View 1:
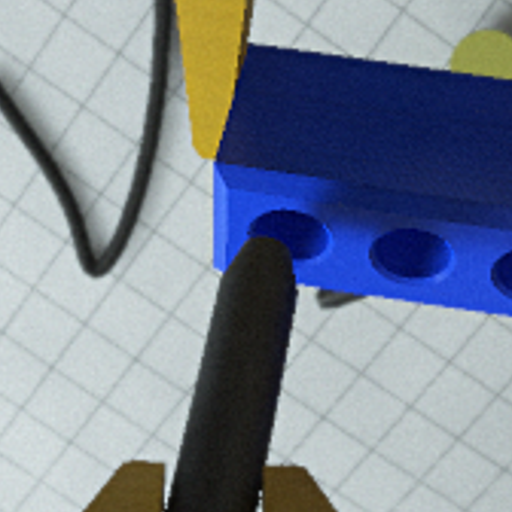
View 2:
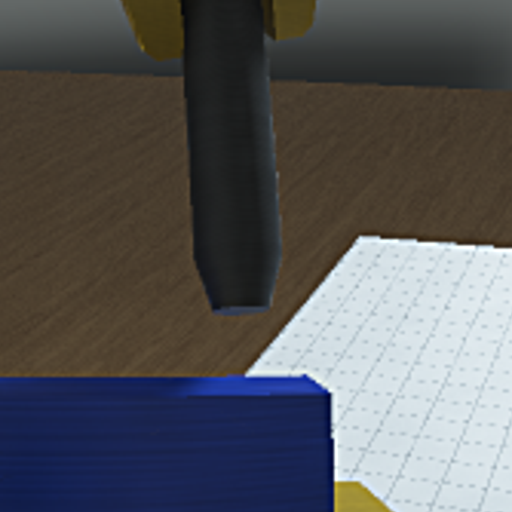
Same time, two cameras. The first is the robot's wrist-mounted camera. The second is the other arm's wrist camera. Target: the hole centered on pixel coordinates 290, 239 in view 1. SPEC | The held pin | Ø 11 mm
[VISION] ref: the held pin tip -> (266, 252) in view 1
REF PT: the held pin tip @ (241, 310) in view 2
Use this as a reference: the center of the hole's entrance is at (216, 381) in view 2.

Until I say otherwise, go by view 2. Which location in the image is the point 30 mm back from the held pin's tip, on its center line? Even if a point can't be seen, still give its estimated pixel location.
(226, 78)

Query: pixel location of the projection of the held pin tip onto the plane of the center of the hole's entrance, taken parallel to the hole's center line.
(242, 377)

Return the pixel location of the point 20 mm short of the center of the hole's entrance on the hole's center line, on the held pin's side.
(213, 225)

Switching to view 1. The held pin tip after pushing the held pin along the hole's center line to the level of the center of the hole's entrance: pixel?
(276, 209)

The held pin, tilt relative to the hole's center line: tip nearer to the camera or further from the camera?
Nearer

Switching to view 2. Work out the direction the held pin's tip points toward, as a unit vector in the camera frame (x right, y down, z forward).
[0.02, 0.95, -0.30]

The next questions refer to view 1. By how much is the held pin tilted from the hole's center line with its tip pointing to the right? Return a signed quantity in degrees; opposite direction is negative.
-2

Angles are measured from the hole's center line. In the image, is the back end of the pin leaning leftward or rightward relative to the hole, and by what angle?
Rightward, 2°

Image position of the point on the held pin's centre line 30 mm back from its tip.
(227, 434)

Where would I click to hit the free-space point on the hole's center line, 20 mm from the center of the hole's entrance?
(265, 346)

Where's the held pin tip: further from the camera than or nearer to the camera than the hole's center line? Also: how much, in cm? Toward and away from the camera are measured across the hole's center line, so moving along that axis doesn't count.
Nearer, 0.57 cm

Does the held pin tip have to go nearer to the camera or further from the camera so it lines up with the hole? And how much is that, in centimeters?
Further, 0.57 cm

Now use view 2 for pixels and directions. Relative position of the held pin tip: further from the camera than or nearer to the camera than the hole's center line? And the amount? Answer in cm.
Nearer, 0.56 cm

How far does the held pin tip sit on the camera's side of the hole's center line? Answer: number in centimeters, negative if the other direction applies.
0.56
